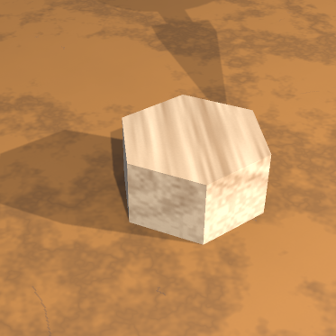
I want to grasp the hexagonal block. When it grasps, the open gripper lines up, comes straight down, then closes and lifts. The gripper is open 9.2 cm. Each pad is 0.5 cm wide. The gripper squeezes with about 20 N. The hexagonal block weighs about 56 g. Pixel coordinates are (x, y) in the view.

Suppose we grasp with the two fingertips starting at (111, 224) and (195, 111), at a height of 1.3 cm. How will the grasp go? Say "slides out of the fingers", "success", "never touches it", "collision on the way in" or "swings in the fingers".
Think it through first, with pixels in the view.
Way in: clear.
The fingers overlap it by 1.8 cm from their tips.
Width at the pads: 5.8 cm
Once gripped, the pads press on it head-on.
Weight: about 56 g
Center of mass: (192, 164), 1.6 cm horizontally from the middle of where it's gripped
The pads can hold that.
Answer: success
